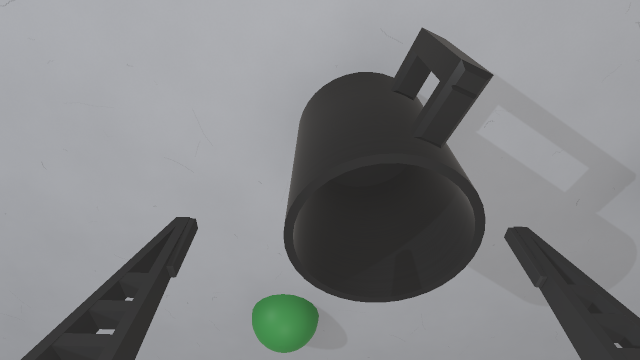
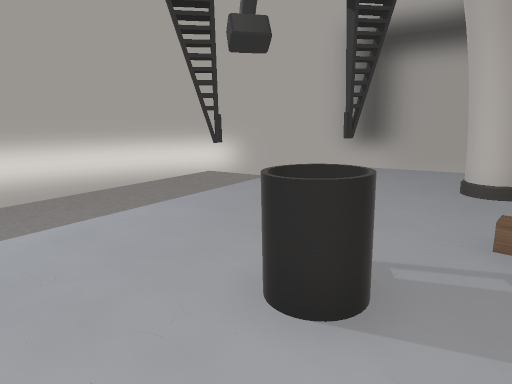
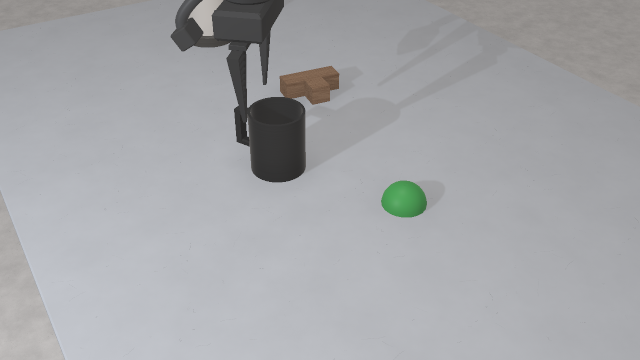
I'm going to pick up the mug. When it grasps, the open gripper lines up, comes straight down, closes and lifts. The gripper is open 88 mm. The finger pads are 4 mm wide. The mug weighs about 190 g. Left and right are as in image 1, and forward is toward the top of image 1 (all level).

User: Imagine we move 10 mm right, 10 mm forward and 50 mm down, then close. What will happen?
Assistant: It's held firmly, and lifts cleanly.
